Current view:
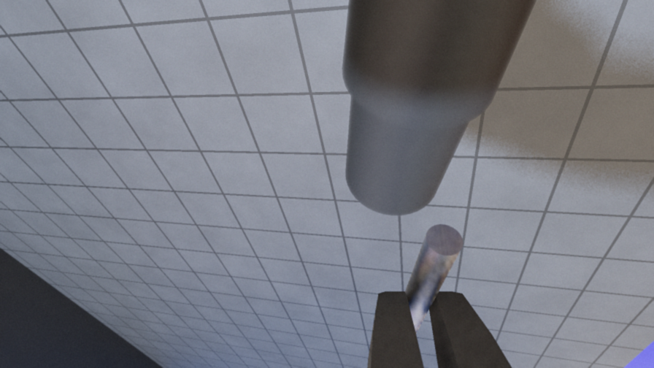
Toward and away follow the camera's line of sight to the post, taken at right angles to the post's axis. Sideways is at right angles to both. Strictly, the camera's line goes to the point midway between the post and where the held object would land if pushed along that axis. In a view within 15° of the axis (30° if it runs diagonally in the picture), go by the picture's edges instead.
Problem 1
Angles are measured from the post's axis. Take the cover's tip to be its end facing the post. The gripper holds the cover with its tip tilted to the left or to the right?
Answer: The tip is tilted to the left.
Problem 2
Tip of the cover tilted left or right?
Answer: Left
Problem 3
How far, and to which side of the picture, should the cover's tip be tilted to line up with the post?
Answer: 3° to the right
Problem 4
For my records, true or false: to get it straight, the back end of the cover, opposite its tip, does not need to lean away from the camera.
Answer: False
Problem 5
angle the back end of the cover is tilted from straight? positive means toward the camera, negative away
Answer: +6°
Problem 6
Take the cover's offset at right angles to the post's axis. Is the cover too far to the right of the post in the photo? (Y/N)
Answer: N
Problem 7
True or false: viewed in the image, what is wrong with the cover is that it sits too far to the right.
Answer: False
